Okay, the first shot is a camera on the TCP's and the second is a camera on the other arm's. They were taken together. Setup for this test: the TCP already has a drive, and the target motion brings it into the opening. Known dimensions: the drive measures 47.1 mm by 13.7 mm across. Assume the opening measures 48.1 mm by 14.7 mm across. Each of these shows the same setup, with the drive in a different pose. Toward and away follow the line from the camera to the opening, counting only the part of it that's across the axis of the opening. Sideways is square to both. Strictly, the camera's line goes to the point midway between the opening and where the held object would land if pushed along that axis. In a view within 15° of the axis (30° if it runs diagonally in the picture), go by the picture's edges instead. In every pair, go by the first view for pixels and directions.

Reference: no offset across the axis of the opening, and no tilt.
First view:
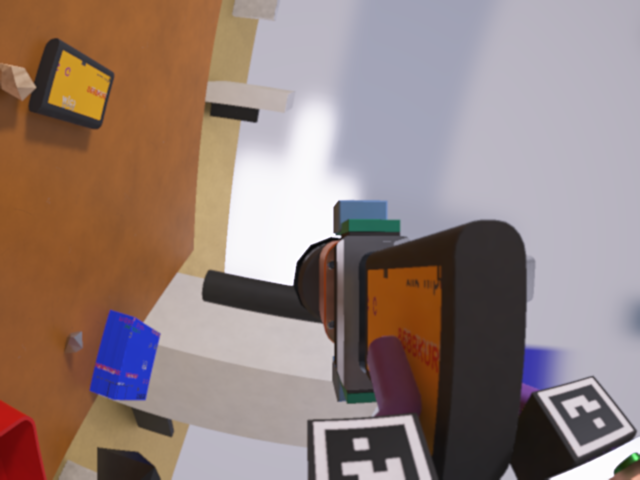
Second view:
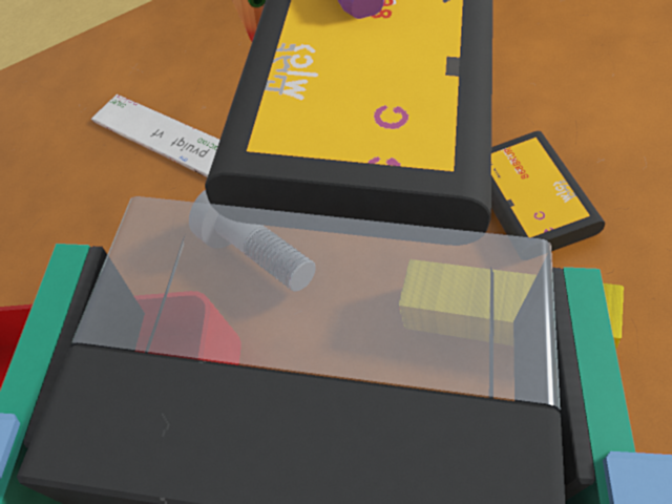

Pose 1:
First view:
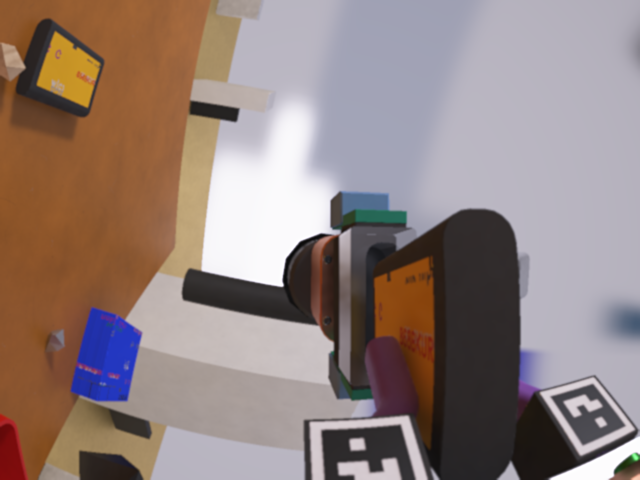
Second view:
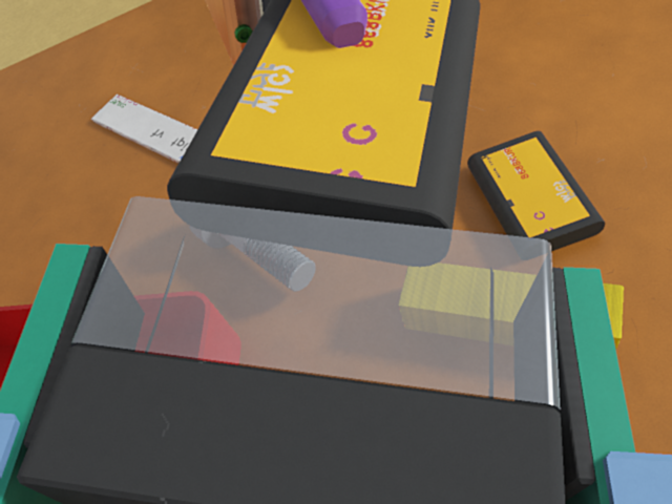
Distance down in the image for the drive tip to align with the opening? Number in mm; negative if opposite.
-6
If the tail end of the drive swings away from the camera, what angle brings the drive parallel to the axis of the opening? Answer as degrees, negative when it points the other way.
8
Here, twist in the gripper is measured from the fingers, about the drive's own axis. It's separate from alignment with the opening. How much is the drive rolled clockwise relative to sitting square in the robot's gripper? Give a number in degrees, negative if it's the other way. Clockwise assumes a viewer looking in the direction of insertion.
0
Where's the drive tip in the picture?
[392, 325]
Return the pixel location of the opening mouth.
[385, 307]
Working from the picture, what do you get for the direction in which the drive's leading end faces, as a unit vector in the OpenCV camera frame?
[-0.01, 0.16, 0.99]

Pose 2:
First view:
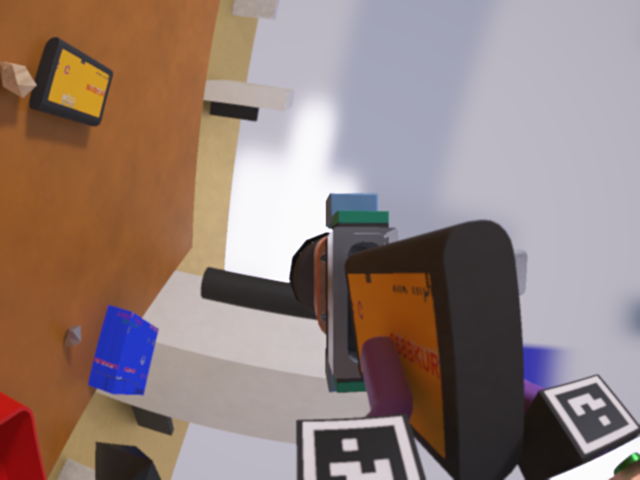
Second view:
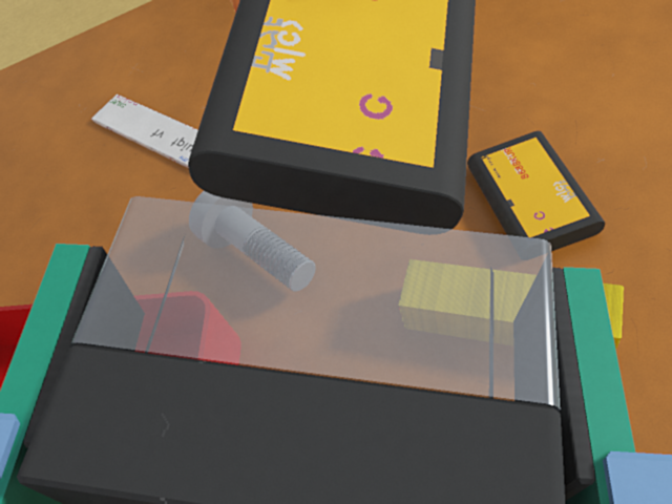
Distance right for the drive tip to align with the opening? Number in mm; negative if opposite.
1
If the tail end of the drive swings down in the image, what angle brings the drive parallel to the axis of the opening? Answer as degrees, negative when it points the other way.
0
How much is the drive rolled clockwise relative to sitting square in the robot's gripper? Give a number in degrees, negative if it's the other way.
-8
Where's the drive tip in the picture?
[370, 318]
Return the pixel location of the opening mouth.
[366, 303]
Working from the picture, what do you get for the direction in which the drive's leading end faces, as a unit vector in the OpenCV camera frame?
[-0.14, 0.09, 0.99]
